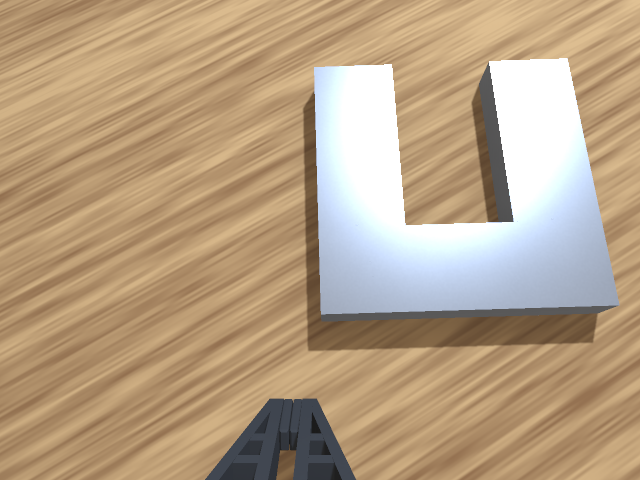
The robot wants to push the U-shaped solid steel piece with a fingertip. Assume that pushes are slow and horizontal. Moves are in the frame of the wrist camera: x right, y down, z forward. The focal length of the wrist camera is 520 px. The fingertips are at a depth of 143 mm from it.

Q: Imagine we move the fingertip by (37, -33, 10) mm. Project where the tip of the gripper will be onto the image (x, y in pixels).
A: (420, 285)

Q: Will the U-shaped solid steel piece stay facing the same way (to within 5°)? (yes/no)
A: yes

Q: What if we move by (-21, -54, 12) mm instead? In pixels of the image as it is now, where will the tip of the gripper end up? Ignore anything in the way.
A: (226, 214)
